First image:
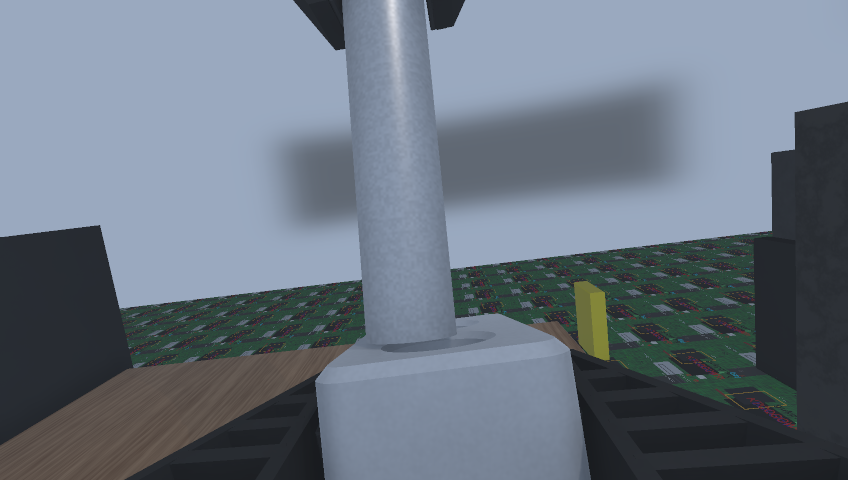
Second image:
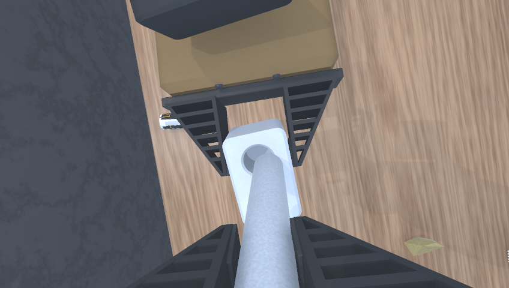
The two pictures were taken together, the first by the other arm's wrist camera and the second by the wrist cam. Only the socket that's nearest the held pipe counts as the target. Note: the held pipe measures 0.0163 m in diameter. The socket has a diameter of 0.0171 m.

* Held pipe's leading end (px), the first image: (411, 337)
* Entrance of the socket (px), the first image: (438, 340)
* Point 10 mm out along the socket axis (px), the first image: (430, 281)
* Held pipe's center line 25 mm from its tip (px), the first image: (400, 202)
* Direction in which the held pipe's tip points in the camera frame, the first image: [0.09, 0.99, -0.13]
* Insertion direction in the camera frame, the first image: [0.13, 0.99, -0.10]
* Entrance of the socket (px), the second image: (258, 160)
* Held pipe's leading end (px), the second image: (268, 167)
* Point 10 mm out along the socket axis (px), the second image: (258, 167)
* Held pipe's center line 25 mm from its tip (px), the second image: (268, 187)
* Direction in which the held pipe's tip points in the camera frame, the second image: [0.07, -0.30, 0.95]
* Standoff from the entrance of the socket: 0.5 mm
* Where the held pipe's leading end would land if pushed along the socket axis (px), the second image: (268, 166)
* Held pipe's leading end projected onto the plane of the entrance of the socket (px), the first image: (412, 340)
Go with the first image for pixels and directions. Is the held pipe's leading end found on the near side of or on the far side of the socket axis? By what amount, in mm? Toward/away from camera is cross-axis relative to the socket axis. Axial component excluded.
4.8 mm to the far side
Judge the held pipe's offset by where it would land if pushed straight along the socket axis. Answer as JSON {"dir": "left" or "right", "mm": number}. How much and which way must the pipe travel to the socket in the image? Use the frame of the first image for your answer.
{"dir": "right", "mm": 4.5}
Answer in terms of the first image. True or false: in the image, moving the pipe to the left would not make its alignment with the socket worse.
False
